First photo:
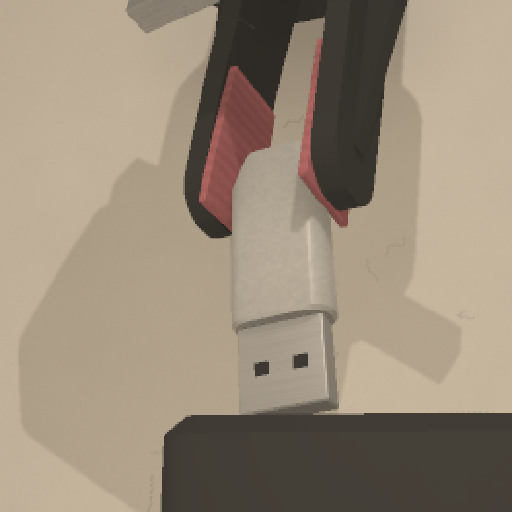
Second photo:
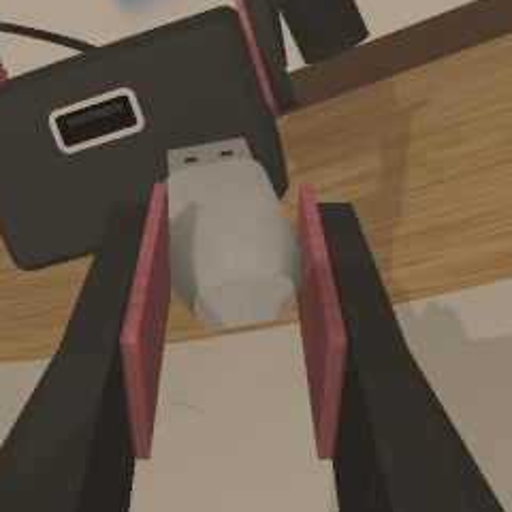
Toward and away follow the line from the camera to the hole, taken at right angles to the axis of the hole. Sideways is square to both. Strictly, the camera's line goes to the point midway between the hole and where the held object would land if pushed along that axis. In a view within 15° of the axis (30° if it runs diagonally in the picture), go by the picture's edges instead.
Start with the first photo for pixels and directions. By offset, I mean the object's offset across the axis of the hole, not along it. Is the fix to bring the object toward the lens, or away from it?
Toward the lens, 11.5 mm.
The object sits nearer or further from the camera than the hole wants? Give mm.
Further, 11.5 mm.
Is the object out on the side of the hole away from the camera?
Yes
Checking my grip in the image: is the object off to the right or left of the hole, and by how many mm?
Left, 14.5 mm
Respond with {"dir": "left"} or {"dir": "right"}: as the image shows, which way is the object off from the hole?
{"dir": "left"}
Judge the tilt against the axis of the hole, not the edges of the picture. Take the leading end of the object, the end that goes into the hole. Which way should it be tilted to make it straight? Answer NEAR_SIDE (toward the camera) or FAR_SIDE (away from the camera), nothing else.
FAR_SIDE
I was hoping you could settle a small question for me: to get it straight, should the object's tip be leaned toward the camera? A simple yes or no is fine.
No
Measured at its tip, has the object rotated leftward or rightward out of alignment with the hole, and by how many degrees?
Rightward, 6°
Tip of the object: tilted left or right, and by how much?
Right by 6°
